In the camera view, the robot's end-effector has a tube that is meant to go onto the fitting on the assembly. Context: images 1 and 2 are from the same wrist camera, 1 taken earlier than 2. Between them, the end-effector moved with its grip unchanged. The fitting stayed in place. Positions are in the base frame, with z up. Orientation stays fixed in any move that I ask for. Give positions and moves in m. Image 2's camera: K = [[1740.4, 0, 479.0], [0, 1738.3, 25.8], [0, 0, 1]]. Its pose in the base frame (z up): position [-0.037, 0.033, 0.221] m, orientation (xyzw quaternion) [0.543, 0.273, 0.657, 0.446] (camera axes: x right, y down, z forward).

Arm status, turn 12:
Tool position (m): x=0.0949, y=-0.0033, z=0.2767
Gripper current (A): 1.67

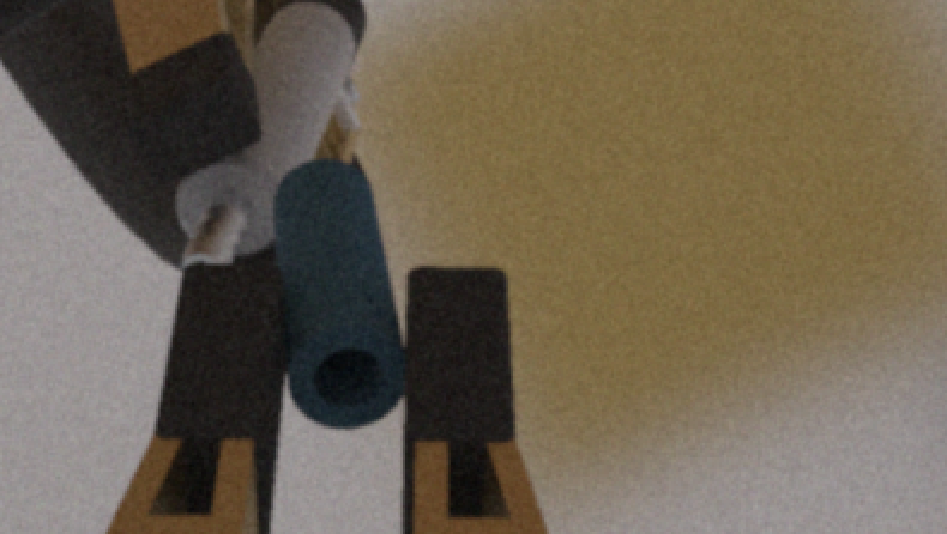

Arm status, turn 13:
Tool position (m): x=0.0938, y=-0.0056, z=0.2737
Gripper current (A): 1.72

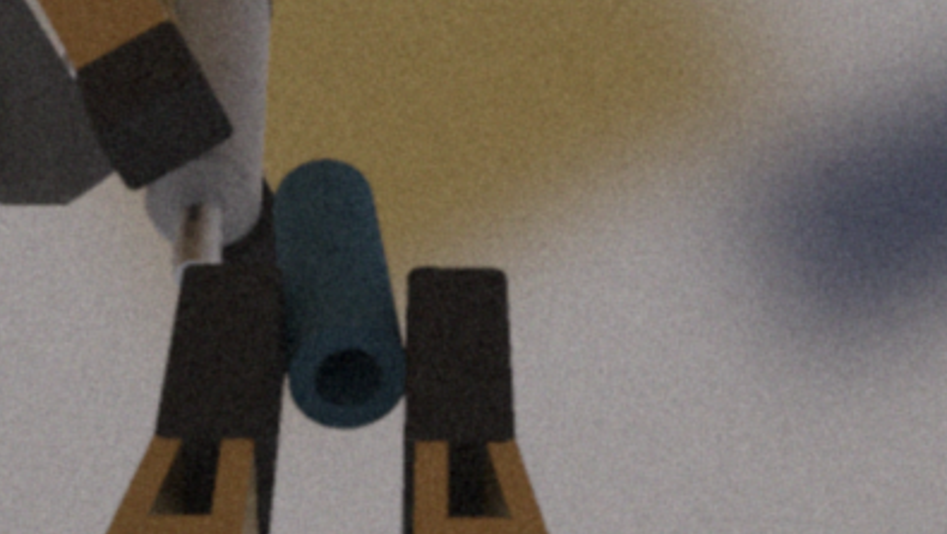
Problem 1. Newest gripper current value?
1.72 A
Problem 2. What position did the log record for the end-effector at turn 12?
x=0.0949, y=-0.0033, z=0.2767
